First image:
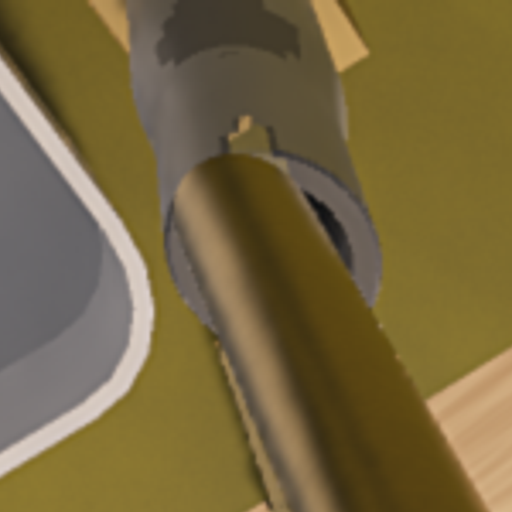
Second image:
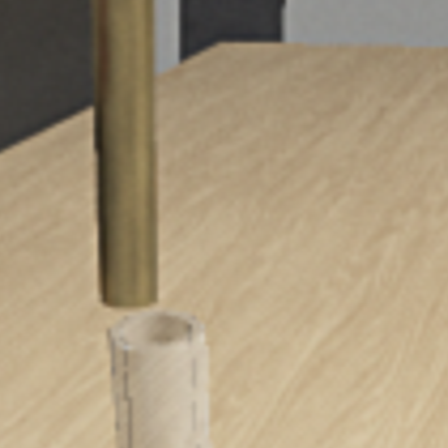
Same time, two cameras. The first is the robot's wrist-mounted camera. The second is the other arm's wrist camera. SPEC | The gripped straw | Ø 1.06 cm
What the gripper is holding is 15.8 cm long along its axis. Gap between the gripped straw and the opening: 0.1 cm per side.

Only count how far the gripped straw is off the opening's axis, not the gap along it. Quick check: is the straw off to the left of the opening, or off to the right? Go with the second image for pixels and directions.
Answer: It's off to the left.
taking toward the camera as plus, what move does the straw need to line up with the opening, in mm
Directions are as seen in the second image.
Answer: +2.0 mm
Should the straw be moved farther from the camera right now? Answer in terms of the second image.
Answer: No
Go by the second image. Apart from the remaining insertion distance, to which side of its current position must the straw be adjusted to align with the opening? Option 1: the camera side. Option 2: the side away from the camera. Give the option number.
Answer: 1
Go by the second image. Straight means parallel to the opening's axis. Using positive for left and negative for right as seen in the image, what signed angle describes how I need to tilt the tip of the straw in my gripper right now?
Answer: -3°
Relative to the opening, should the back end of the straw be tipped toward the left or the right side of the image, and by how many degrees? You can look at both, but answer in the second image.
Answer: Toward the left side, 3 degrees
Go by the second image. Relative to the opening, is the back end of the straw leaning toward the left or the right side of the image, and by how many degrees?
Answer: Toward the right side, 3 degrees
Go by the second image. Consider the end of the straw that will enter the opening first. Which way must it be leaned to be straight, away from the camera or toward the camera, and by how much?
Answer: Away from the camera, 4°
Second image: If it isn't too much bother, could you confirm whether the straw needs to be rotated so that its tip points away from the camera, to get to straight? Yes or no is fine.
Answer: Yes
